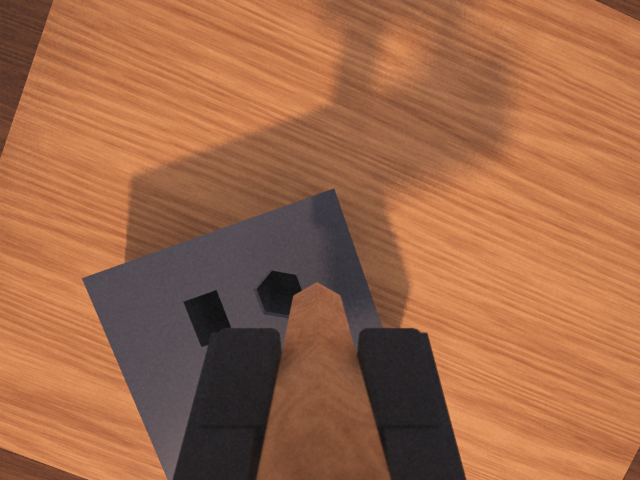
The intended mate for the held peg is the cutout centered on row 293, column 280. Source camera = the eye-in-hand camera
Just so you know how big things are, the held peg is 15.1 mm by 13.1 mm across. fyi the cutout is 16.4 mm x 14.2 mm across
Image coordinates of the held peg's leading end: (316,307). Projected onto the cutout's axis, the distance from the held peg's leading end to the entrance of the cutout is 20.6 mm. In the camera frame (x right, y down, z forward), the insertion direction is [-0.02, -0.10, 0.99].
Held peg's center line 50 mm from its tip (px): (319,400)
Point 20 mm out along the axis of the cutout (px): (274,311)
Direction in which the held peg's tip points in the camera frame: [-0.02, -0.10, 0.99]
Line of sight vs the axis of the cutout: 15°
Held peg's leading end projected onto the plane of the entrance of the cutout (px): (316,290)
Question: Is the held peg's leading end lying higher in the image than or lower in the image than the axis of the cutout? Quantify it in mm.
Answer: Higher, 1.2 mm
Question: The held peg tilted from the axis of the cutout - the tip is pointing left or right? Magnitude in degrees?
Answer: 0°
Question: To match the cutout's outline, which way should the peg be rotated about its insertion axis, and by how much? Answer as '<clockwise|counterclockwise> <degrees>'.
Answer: counterclockwise 20
